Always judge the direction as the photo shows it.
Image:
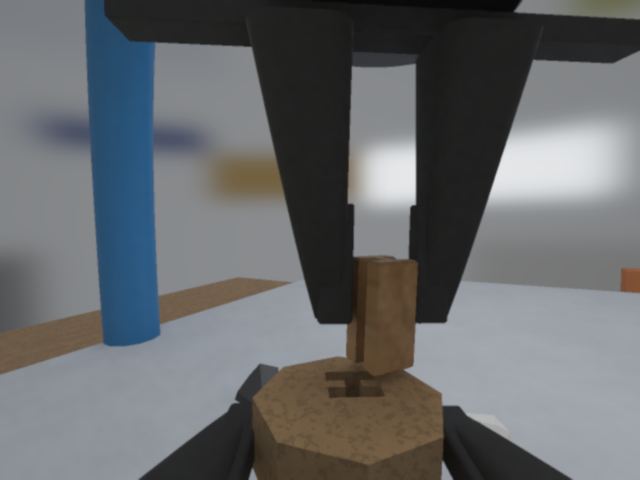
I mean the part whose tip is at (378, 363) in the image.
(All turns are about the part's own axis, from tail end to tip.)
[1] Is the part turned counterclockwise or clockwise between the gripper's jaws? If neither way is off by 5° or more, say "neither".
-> counterclockwise
